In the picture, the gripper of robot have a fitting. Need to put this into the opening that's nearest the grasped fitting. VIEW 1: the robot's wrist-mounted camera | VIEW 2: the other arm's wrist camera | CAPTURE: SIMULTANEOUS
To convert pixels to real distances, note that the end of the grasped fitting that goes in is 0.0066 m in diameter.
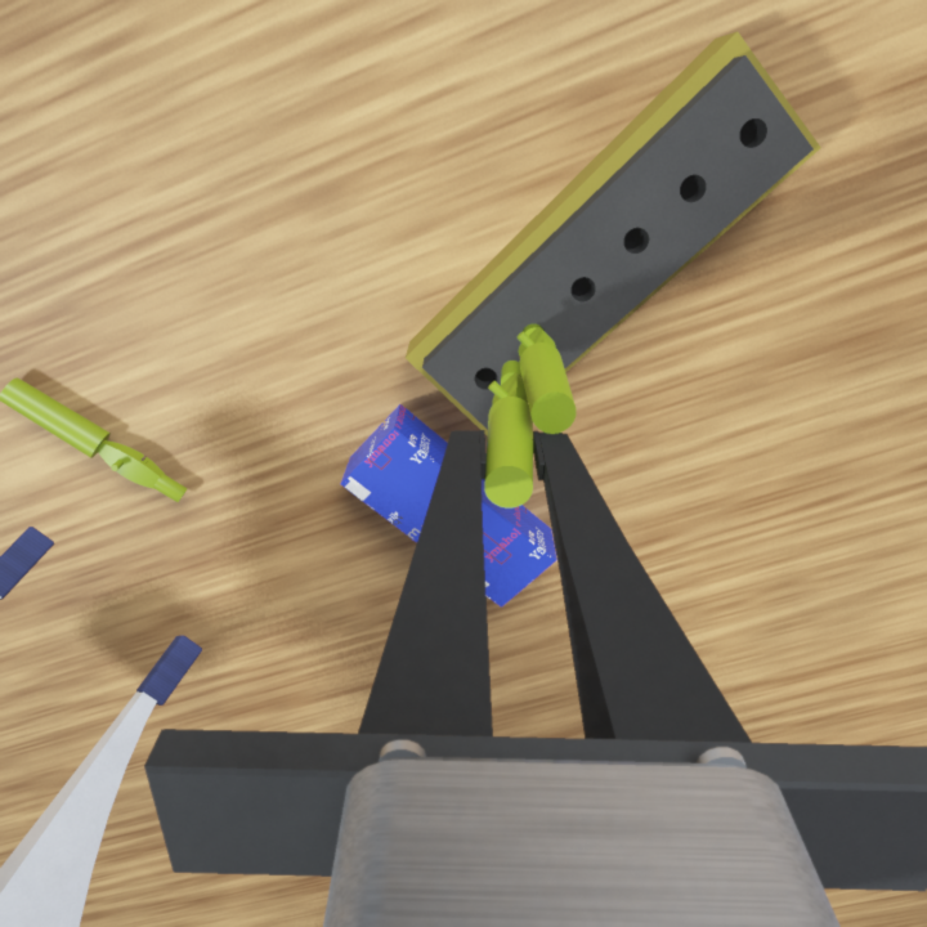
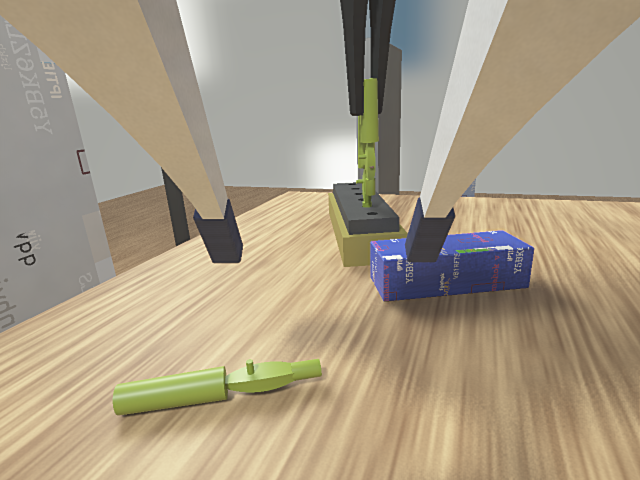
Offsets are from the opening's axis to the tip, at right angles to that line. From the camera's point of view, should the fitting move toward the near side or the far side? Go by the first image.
Toward the far side.
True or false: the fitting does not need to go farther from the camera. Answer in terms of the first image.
False
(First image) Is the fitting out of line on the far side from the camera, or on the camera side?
On the camera side, 5.7 mm.
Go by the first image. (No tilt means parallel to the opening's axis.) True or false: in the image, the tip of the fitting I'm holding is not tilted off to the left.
True
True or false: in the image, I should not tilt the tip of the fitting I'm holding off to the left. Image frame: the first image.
False
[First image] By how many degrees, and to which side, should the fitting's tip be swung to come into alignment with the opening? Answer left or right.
4 degrees, left
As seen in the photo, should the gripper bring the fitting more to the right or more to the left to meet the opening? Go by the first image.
It should bring it more to the left.
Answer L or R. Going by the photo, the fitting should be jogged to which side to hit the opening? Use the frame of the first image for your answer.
L
